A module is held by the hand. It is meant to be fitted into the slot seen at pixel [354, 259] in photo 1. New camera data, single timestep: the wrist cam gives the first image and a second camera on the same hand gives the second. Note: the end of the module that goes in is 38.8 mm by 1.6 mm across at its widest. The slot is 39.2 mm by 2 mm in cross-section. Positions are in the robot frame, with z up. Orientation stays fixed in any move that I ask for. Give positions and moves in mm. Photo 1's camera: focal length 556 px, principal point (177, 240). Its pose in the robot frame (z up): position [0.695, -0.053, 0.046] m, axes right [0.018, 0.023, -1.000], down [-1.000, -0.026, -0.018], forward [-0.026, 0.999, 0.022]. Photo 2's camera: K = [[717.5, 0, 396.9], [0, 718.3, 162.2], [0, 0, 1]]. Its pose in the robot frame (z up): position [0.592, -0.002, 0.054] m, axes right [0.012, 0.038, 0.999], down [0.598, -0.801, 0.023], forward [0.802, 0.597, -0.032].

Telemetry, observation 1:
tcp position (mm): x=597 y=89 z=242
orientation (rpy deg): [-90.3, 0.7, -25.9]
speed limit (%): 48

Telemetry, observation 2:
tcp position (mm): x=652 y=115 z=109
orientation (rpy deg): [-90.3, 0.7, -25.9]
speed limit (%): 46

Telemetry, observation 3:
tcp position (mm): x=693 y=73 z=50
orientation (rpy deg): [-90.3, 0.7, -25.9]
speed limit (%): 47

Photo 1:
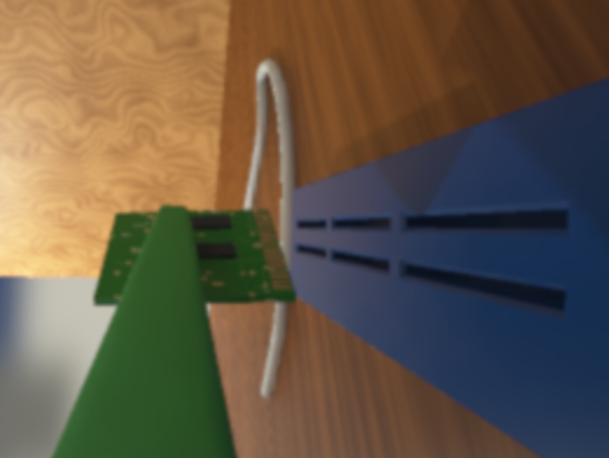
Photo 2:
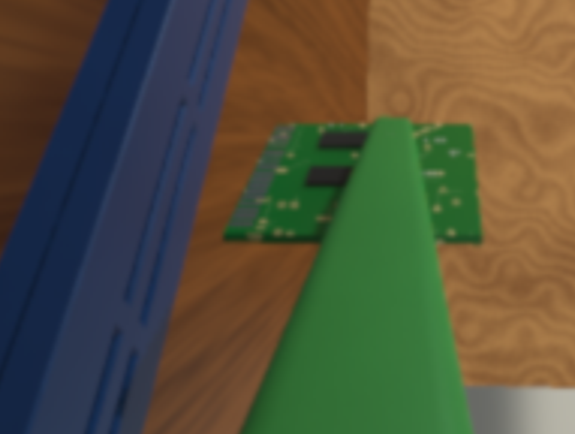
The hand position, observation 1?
x=597 y=89 z=242

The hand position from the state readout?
x=693 y=73 z=50

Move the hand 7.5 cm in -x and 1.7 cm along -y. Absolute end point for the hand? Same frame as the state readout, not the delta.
x=618 y=56 z=50
